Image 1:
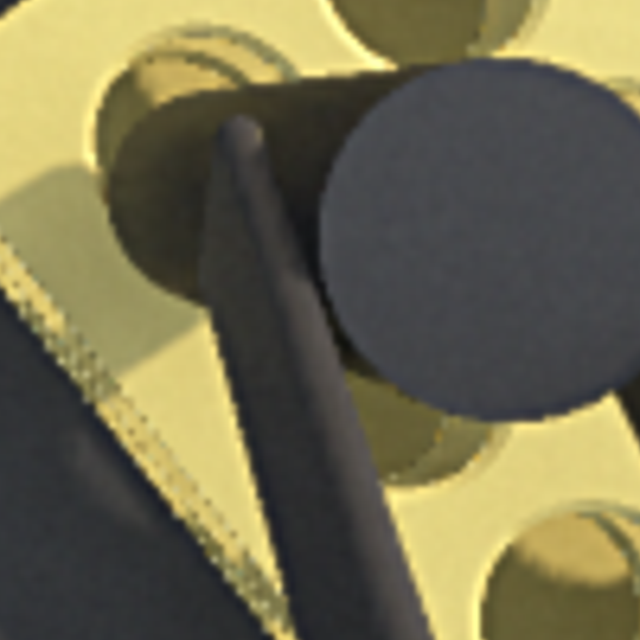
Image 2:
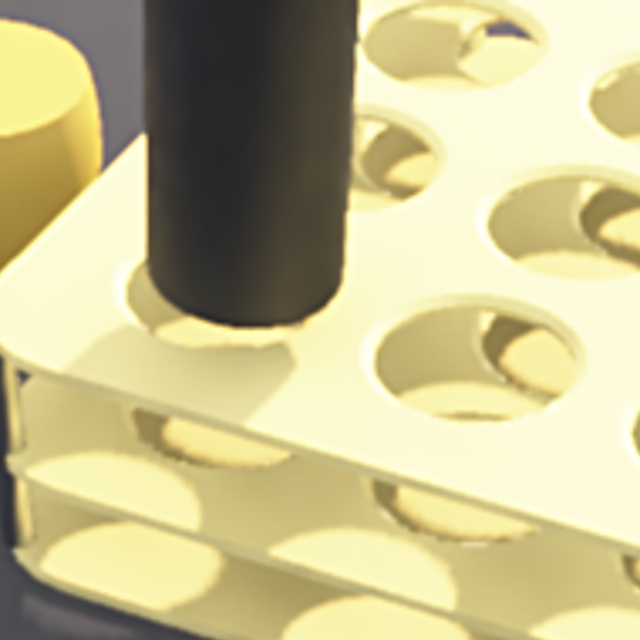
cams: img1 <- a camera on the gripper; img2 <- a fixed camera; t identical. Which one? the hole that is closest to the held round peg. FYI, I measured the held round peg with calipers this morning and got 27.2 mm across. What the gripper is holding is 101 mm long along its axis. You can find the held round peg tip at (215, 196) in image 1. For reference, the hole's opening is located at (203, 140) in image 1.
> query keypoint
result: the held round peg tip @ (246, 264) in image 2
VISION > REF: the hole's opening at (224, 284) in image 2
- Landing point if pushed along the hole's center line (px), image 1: (203, 202)
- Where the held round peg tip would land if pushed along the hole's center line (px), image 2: (247, 314)
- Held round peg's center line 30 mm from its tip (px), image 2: (250, 70)
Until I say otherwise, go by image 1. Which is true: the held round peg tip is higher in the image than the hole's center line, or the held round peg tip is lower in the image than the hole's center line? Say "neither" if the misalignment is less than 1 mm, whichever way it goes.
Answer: Lower
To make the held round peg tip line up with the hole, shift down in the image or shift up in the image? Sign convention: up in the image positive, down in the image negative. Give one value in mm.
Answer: +8.1
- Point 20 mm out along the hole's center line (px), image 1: (236, 120)
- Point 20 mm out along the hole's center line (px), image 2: (218, 152)
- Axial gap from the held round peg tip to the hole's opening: 7.8 mm
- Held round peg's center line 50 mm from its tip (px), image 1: (321, 212)
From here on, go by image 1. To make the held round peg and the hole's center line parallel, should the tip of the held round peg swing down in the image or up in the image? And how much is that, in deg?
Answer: Down, 7 degrees
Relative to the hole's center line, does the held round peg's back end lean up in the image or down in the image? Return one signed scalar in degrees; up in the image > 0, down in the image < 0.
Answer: -7
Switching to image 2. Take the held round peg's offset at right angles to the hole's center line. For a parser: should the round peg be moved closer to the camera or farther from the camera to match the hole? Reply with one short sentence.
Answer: It should be moved farther from the camera.
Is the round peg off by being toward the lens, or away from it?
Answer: Toward the lens, 7.5 mm.
